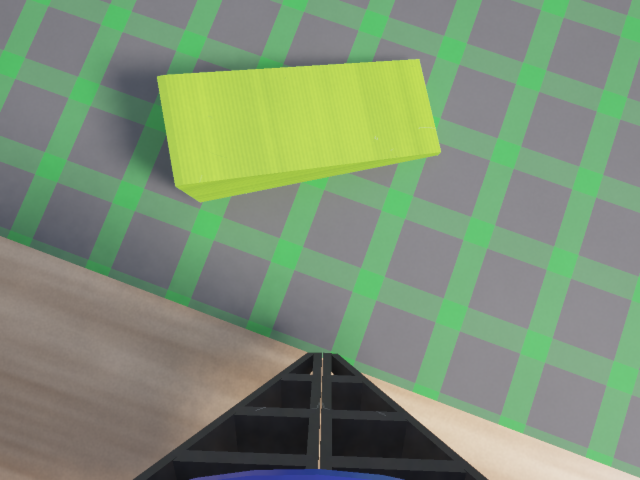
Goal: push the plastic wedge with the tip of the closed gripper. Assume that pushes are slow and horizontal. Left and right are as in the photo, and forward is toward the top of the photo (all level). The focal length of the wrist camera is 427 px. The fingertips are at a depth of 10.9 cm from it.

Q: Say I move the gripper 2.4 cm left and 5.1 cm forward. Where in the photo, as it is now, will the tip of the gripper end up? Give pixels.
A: (232, 166)

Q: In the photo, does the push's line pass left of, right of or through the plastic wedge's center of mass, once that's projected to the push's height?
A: Left of it

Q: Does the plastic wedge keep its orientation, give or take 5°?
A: No
